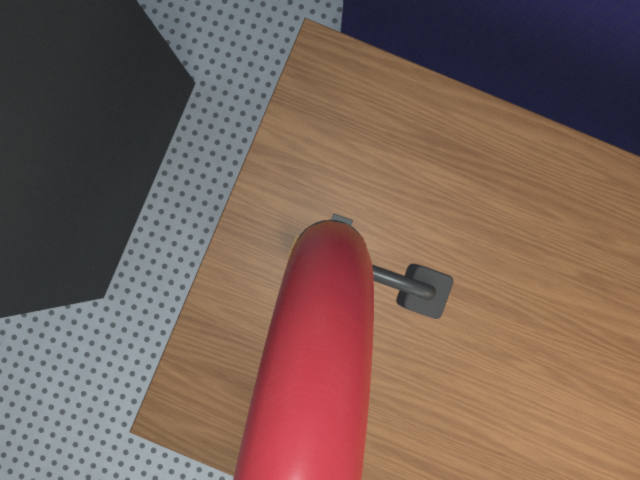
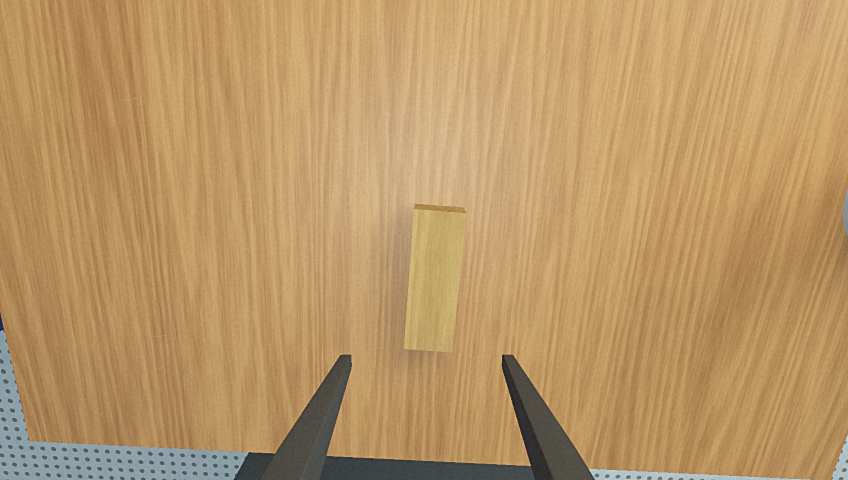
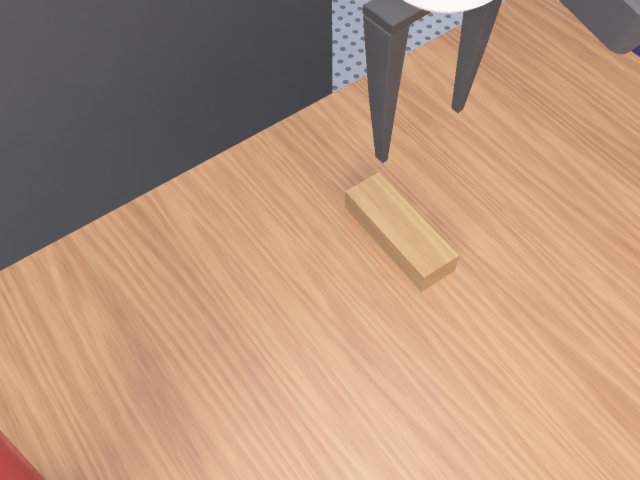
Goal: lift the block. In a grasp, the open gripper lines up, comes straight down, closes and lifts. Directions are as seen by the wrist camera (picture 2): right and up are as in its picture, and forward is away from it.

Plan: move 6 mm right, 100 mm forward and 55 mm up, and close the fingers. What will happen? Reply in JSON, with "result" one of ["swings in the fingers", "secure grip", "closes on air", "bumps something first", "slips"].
{"result": "secure grip"}

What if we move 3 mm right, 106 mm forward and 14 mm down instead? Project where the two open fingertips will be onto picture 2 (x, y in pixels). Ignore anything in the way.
(383, 333) and (474, 333)

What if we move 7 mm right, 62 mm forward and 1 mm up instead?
(384, 326) and (493, 326)

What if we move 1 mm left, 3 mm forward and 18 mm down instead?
(350, 400) and (497, 400)

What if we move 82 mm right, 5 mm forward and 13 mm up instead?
(548, 325) and (694, 325)
